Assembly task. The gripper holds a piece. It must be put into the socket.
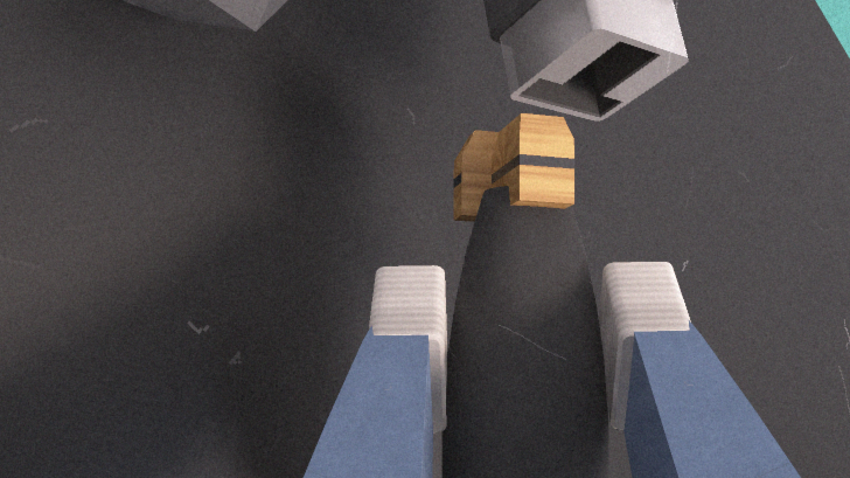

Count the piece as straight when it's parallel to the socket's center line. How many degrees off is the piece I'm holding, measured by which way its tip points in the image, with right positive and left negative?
11°

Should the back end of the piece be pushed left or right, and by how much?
Right, 11°

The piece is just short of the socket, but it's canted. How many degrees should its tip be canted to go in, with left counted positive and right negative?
+11°

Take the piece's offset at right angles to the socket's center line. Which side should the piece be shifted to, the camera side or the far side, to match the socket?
The far side, 7.0 mm.

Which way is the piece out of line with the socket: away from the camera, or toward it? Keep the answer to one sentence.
It is out of line toward the camera.

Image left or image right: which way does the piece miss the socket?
Image left

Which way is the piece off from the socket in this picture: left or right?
left

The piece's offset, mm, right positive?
-12.3 mm

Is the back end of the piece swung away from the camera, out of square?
Yes
